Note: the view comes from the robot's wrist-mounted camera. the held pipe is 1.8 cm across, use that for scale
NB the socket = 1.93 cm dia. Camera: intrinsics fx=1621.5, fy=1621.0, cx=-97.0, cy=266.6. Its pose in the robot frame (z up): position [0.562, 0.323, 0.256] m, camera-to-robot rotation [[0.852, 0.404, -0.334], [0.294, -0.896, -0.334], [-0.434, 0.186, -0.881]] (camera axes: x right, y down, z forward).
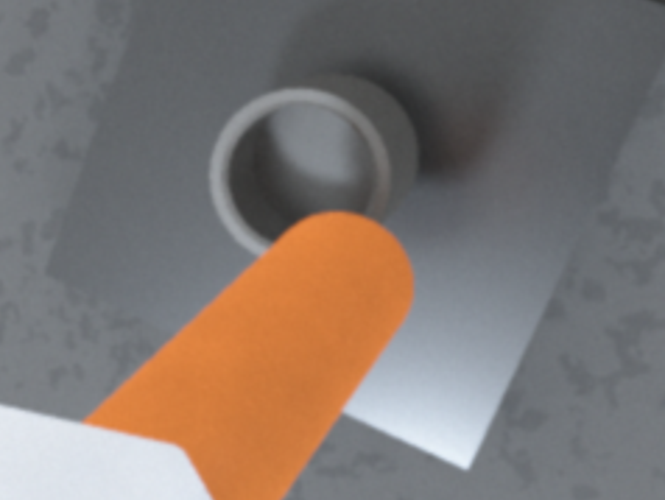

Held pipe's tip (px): [340, 282]
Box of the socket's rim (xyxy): [226, 105, 372, 250]
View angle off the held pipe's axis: 20 degrees
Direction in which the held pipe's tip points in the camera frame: [0.46, -0.26, 0.85]
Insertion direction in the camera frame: [0.43, -0.19, 0.88]

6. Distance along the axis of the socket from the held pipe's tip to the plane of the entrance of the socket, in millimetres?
Can't tell exactly when looking along the axis: about 0 to 18 mm. A look from the side would help.
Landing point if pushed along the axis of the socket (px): [357, 264]
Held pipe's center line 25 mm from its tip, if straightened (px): [295, 326]

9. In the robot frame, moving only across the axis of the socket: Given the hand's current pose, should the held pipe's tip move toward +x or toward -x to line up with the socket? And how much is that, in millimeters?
11.5 mm -x

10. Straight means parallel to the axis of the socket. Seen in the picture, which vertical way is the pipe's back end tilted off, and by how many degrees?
Down, 4°

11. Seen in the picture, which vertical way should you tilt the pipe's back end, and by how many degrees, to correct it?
Up, 4°

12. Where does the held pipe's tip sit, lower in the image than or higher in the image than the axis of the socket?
Lower

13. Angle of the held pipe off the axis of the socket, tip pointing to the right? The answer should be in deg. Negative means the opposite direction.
2

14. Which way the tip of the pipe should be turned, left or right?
It should be turned to the left.

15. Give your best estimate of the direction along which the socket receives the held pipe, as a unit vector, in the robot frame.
[0.00, 0.00, -1.00]

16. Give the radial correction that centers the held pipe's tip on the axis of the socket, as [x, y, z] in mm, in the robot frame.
[-11.5, 7.5, 0.0]
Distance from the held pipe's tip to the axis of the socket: 13.7 mm
